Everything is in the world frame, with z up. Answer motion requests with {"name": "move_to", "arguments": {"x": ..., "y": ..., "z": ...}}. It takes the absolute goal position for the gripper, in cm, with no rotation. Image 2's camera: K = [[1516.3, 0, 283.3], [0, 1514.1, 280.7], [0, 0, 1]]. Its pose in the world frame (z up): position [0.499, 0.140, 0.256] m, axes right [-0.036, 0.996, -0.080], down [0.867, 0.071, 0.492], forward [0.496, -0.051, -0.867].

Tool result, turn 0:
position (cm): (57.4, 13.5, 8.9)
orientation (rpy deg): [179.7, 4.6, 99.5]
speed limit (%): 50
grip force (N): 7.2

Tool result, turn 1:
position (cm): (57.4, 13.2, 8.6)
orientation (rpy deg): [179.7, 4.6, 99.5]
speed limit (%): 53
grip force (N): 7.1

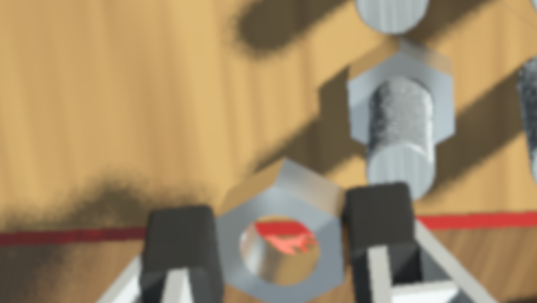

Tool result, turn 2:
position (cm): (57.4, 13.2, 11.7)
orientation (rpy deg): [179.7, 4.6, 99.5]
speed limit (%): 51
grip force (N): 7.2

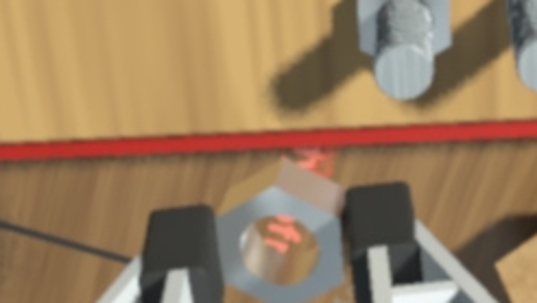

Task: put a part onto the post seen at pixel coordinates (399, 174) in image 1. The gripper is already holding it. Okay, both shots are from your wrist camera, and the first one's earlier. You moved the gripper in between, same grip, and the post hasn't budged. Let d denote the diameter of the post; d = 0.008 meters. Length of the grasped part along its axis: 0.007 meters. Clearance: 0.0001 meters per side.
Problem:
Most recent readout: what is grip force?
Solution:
7.2 N
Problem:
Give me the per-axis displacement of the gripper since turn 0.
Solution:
(0.0, -0.3, 2.8)
